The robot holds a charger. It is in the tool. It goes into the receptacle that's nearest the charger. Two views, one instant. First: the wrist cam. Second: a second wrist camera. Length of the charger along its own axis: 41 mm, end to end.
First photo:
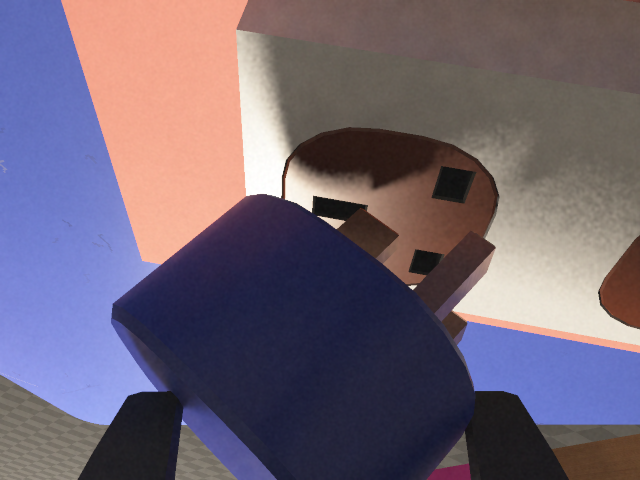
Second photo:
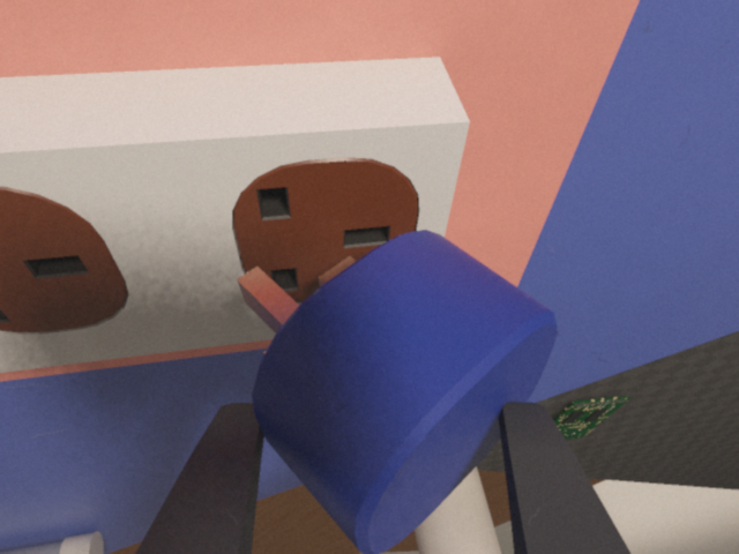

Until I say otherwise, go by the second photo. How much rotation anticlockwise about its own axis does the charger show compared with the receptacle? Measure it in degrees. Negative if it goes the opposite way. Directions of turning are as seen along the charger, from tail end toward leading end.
3.5
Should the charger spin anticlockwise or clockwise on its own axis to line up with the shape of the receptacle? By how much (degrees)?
clockwise, 3.5°
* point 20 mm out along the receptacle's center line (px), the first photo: [366, 320]
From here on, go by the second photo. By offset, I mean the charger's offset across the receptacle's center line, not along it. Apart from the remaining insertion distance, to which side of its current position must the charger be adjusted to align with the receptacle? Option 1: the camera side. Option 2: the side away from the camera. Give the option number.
1
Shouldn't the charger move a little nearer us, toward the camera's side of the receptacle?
Yes
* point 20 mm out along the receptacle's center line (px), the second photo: [343, 325]
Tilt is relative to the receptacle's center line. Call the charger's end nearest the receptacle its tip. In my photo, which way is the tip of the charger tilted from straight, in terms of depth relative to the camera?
Away from the camera
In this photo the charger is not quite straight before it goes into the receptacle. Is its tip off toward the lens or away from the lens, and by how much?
Away from the lens, 3.4°
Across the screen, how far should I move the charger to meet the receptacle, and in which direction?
6.2 mm to the right
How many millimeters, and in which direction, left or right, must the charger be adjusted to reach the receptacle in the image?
6.2 mm, right
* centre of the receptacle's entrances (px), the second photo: [329, 240]
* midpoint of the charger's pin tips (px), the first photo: [417, 253]
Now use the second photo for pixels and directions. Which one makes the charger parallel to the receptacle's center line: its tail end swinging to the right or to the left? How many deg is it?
left, 33.0°
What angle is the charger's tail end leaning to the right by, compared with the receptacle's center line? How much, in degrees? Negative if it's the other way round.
33.0
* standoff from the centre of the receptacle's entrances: 9.0 mm
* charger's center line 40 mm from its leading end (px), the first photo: [227, 442]
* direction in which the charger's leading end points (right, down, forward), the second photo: [-0.68, -0.55, 0.48]
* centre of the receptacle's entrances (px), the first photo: [382, 217]
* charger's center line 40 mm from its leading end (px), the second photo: [463, 438]
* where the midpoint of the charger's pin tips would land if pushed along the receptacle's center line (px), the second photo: [299, 257]
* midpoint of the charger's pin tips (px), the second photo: [303, 292]
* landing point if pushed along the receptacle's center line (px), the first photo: [422, 209]
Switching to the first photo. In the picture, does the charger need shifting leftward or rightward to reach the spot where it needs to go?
It needs shifting leftward.
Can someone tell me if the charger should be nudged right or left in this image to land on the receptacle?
It should be nudged left.
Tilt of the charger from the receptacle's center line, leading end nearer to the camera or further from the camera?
nearer
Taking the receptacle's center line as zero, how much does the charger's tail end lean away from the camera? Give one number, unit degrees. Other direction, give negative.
2.4
